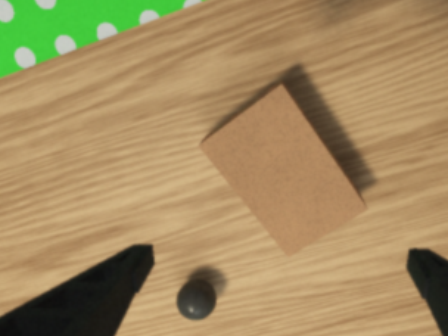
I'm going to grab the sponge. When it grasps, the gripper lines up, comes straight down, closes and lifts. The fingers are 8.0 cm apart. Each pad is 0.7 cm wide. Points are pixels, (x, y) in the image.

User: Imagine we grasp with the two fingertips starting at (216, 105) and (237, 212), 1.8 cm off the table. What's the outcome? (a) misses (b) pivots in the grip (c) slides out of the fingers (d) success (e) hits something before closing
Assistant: c
